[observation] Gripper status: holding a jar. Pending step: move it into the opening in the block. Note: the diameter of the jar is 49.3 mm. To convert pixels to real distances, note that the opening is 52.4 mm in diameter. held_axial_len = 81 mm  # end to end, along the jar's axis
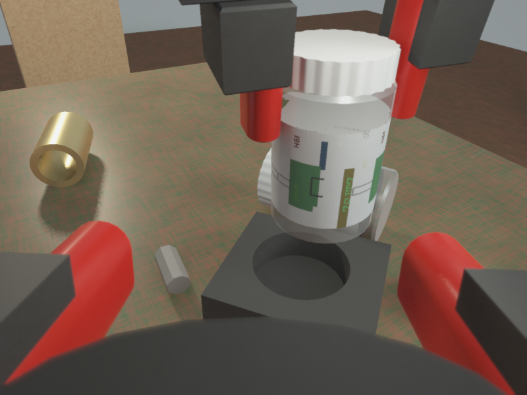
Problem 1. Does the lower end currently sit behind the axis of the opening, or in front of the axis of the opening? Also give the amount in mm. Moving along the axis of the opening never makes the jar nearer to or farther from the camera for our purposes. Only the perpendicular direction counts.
4 mm behind
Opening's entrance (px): [301, 262]
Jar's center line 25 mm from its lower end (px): [324, 170]
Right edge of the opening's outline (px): [350, 269]
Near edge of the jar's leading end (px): [317, 243]
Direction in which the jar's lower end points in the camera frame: [0.00, 0.81, 0.58]
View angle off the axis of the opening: 47°
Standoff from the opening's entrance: 31 mm
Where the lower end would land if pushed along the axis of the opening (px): [314, 259]
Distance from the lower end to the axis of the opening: 8 mm
